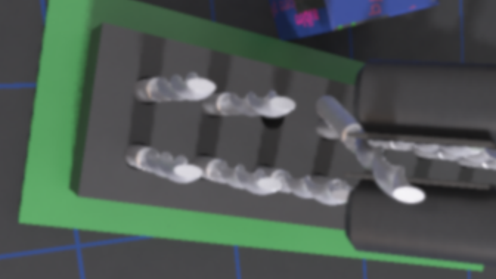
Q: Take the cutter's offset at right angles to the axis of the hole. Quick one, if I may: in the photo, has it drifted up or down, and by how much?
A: Up, 2.4 mm
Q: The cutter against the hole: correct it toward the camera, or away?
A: toward the camera
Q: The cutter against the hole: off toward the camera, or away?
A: away
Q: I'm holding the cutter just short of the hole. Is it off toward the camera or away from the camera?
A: It's off away from the camera.
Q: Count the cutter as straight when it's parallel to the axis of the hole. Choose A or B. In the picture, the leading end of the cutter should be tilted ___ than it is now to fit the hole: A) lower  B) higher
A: A
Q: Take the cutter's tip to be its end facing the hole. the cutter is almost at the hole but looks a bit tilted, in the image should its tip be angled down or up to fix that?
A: its tip should be angled down.
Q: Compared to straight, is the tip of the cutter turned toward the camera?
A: No
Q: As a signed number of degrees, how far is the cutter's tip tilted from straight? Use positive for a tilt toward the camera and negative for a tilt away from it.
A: -12.5°
